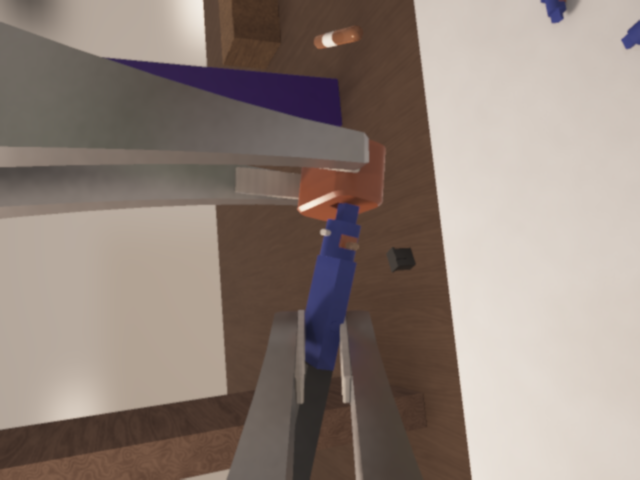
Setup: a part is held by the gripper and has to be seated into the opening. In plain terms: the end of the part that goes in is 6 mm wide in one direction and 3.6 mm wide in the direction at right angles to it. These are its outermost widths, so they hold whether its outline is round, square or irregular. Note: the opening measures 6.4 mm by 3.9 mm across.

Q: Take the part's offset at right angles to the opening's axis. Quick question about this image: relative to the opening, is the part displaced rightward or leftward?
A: It's displaced rightward.

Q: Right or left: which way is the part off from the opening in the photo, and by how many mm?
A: Right, 2.2 mm

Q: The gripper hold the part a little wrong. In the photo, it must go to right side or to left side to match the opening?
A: Left side

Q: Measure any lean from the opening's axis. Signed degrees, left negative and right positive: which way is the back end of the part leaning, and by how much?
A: -8°

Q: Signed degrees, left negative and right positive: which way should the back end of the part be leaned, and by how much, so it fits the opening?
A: +8°

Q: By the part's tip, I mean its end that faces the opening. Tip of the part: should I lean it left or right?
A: Left.

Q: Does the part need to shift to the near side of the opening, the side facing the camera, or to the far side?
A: far

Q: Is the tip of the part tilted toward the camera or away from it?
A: toward

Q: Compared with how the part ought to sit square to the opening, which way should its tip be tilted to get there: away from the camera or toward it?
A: Away from the camera

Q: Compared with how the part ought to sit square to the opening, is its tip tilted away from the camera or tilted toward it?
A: Toward it
